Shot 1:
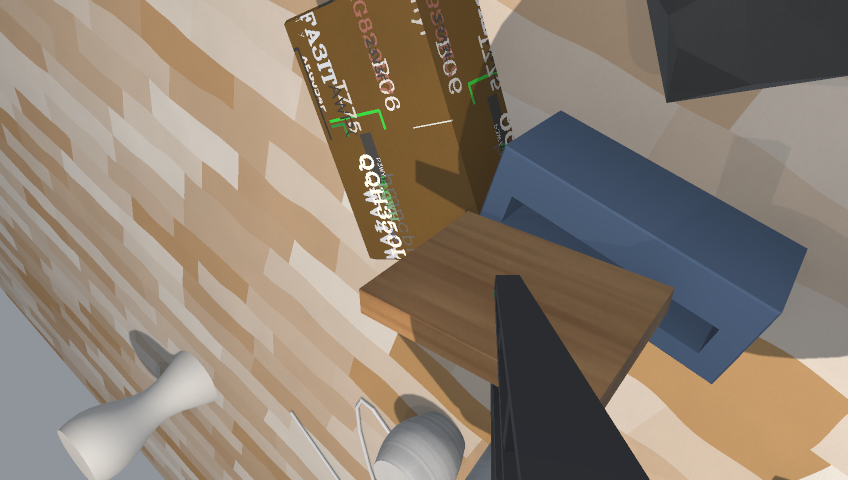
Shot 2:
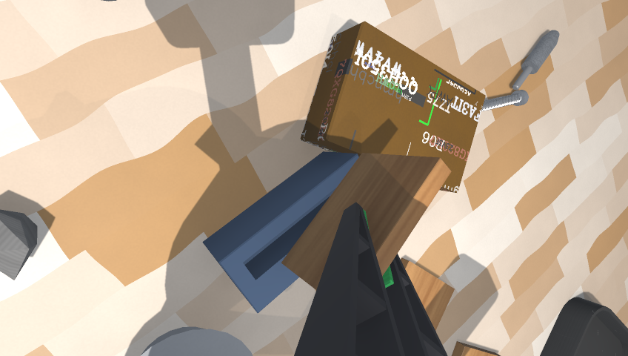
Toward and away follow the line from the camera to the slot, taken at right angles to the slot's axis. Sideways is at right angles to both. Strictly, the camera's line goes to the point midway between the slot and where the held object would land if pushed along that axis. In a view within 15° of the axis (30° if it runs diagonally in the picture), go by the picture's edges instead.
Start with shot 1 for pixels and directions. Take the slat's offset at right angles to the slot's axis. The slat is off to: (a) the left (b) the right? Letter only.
a

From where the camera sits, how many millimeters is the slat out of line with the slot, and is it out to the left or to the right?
9 mm, to the left

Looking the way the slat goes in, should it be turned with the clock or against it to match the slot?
With it
